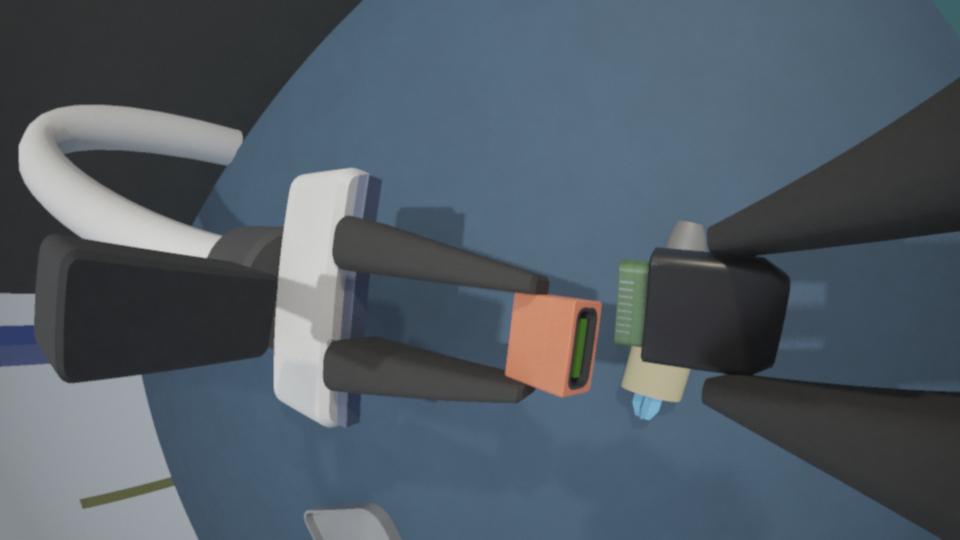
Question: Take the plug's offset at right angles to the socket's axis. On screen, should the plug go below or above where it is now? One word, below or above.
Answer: below
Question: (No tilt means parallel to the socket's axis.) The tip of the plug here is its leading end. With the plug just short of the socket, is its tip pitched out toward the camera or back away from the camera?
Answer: Out toward the camera
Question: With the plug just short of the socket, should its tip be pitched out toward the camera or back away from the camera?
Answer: Back away from the camera
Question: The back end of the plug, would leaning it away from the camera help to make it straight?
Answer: No
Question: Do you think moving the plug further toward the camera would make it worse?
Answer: Yes
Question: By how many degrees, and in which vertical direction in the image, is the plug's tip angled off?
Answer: 2.0° down
